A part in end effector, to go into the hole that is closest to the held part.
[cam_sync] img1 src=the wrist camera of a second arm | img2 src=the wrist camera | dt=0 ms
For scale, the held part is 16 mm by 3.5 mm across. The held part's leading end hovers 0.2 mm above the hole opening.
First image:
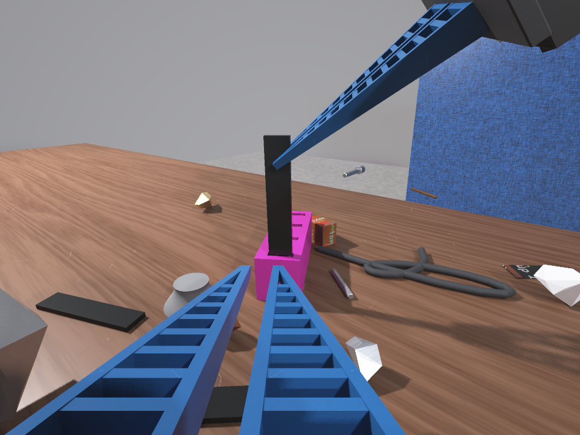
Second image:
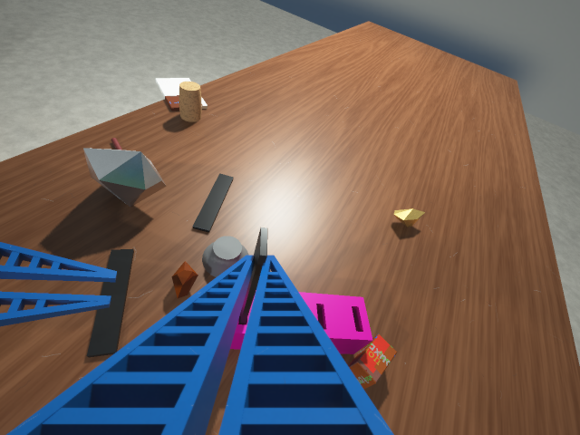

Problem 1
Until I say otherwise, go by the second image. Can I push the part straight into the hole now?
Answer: Yes. It's lined up and straight, so push it straight in.
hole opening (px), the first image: x=280, y=254
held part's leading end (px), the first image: x=280, y=254
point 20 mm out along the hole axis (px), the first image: x=279, y=227
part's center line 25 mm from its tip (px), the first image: x=279, y=220
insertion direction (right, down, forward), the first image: [0.02, 0.94, 0.35]
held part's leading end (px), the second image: x=243, y=311
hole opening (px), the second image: x=243, y=310
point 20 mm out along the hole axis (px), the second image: x=247, y=297
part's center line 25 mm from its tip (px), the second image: x=248, y=294
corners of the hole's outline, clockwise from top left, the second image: x=240, y=297, x=248, y=298, x=247, y=324, x=238, y=324
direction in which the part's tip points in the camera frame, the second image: [-0.22, 0.66, 0.72]
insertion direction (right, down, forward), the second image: [-0.22, 0.66, 0.72]
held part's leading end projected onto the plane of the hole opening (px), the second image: x=243, y=311
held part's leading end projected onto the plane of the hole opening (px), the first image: x=280, y=254
